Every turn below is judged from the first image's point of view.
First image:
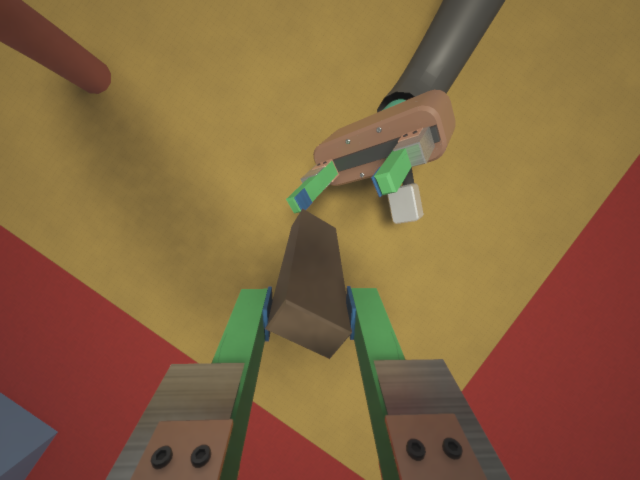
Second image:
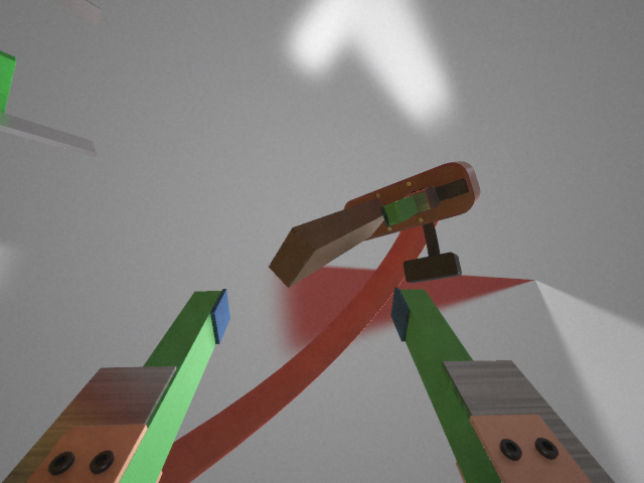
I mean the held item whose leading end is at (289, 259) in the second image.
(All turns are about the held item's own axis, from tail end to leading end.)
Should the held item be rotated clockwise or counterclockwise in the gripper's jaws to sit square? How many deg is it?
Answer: Counterclockwise, 31°

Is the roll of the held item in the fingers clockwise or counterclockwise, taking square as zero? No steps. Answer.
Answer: Clockwise
